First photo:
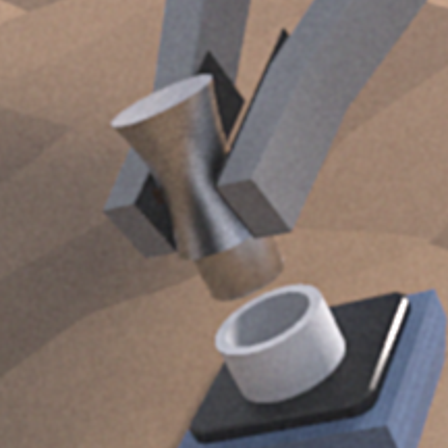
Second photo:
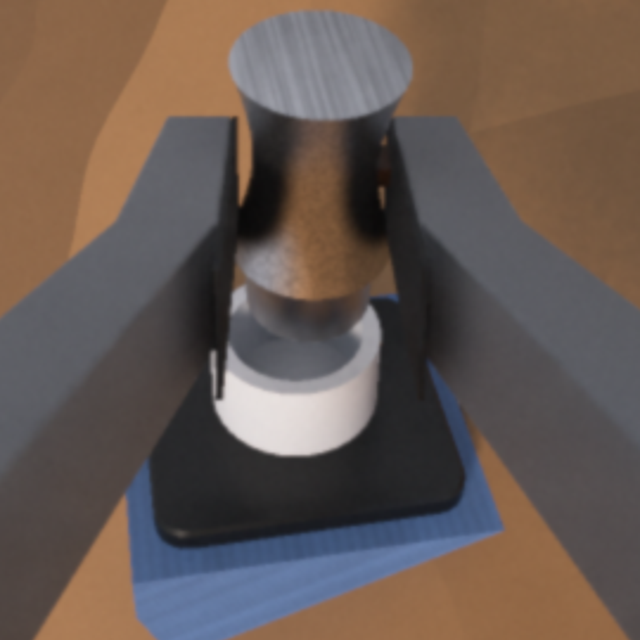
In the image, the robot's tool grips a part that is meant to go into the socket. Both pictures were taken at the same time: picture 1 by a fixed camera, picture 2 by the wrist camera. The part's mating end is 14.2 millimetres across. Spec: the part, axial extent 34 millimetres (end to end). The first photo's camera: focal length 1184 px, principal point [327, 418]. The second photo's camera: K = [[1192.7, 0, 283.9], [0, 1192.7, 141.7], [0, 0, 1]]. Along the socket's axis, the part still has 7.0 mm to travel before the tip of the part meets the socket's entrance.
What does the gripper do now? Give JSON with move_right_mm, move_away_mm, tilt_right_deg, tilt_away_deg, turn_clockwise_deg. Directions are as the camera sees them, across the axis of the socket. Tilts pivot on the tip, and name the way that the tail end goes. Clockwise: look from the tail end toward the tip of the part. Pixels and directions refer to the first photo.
{"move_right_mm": -0.1, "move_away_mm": -2.1, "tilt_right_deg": -1, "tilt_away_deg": -4, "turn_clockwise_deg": 0}
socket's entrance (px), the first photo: [267, 318]
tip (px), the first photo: [248, 280]
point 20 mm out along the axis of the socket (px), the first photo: [216, 220]
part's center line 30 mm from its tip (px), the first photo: [170, 120]
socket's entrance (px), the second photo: [295, 330]
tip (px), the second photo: [307, 297]
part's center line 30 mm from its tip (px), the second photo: [319, 90]
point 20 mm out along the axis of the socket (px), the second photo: [296, 200]
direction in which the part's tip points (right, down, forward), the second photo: [-0.03, 0.76, 0.65]
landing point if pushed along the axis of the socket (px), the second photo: [306, 340]
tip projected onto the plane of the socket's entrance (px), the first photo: [265, 313]
